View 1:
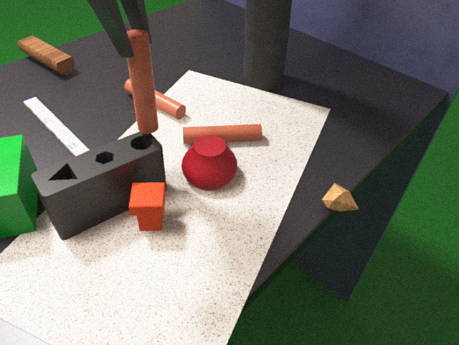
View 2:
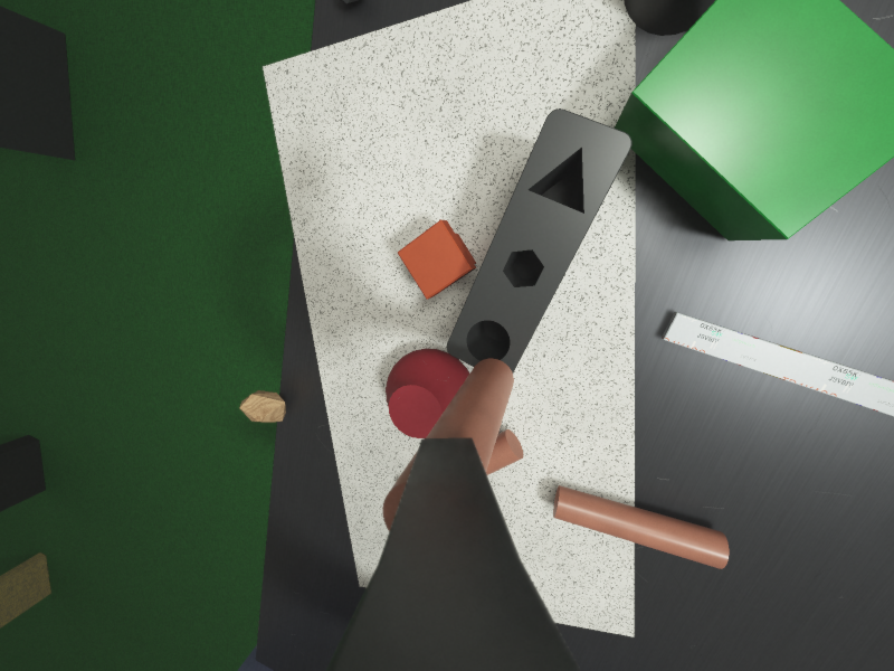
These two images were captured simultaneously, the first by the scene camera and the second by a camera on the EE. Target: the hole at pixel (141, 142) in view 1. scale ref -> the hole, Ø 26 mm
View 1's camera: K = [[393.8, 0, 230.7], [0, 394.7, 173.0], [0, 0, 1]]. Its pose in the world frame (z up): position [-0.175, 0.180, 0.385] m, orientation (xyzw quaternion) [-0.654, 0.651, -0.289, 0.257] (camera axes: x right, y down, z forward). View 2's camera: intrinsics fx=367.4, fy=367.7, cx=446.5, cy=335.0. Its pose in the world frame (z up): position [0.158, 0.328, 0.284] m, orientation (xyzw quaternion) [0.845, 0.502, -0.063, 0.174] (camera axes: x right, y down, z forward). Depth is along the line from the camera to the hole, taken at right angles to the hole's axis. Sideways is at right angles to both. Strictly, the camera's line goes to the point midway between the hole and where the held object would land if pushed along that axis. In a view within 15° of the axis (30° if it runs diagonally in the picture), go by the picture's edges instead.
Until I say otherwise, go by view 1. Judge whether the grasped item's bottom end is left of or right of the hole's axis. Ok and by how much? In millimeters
10.6 mm right

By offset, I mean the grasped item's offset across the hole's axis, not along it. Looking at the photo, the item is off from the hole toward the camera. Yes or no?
No

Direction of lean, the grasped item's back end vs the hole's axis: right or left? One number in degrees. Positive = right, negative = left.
0
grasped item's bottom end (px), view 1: (148, 127)
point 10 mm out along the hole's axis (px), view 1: (140, 136)
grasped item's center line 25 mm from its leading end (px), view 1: (146, 110)
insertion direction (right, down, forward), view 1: [-0.04, 0.71, 0.70]
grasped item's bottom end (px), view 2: (492, 379)
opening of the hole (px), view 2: (488, 341)
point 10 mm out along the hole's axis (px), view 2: (484, 346)
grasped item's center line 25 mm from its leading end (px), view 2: (484, 395)
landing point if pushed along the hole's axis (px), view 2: (494, 374)
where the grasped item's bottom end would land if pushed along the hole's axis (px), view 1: (149, 132)

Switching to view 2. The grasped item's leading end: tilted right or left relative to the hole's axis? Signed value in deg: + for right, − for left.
0
